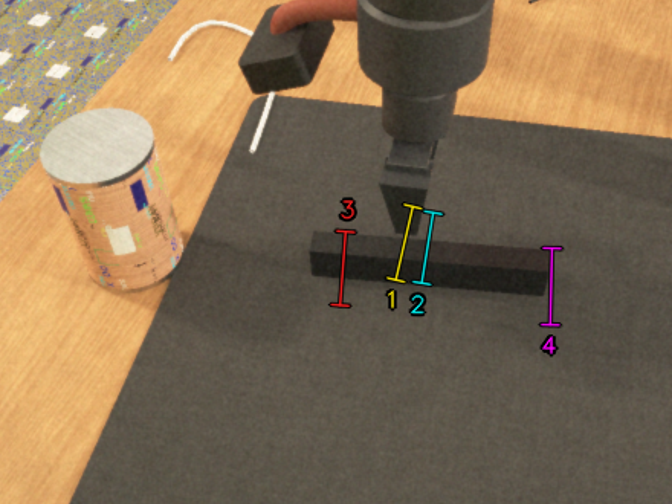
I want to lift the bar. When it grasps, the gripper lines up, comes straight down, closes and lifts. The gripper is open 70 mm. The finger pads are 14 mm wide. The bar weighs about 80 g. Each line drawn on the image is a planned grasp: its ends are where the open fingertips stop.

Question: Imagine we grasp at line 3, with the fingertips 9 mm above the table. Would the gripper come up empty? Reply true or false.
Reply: false
